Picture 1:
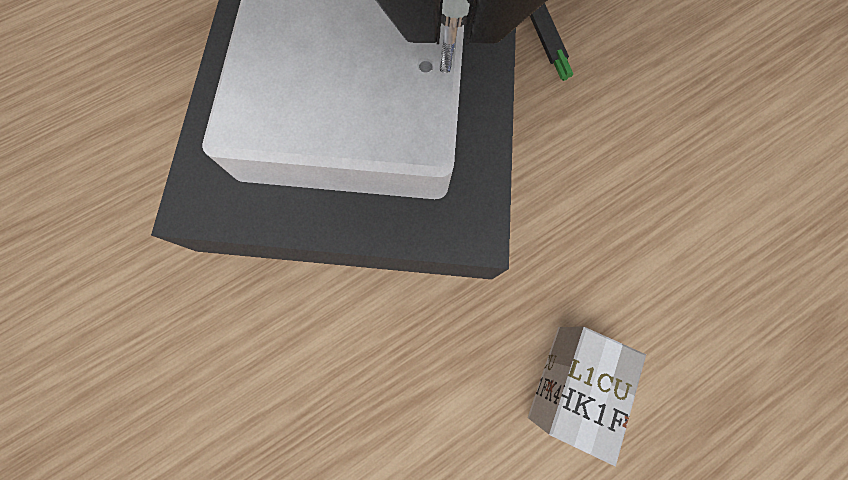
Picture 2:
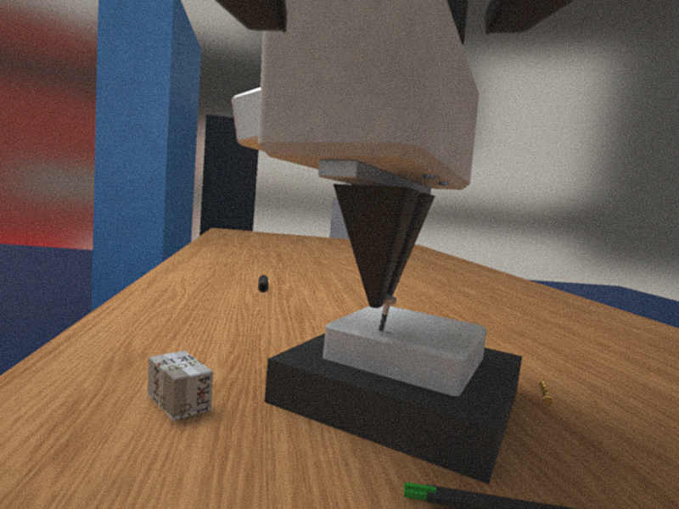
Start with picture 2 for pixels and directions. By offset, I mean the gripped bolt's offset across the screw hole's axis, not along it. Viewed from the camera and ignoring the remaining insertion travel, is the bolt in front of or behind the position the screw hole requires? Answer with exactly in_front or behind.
in_front
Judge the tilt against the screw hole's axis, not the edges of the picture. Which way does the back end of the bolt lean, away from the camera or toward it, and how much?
Toward the camera, 4 degrees.
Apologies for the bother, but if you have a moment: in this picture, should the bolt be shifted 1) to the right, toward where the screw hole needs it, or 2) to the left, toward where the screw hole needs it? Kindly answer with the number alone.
1
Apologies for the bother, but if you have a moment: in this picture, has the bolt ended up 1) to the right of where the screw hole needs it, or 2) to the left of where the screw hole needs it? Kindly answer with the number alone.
2
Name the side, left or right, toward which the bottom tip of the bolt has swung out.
left
